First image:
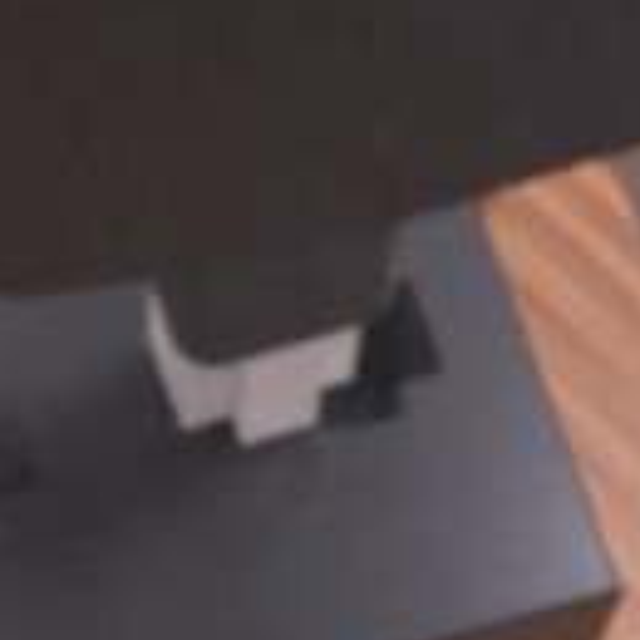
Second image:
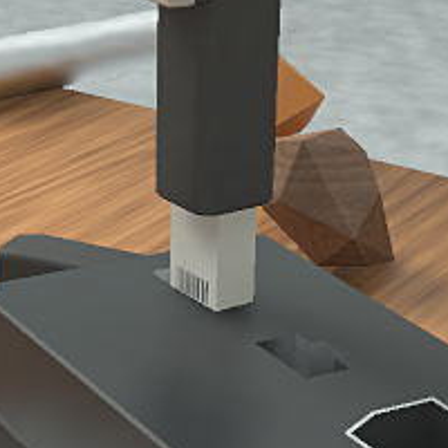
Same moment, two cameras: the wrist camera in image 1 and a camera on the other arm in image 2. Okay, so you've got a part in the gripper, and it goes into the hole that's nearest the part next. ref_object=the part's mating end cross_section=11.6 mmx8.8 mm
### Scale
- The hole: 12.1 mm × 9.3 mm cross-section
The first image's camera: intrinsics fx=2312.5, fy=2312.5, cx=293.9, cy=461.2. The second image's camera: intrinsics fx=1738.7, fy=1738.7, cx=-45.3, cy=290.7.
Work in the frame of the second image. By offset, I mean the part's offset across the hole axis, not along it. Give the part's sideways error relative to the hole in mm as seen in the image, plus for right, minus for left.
+2.9 mm

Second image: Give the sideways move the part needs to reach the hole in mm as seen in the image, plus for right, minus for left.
-2.9 mm

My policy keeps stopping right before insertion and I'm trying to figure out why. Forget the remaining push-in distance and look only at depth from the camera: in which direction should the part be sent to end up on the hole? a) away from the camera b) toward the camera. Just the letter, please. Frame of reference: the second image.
a

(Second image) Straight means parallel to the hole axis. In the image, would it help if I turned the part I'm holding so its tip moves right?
No

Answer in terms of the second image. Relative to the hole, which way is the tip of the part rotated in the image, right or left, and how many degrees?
Right, 3 degrees
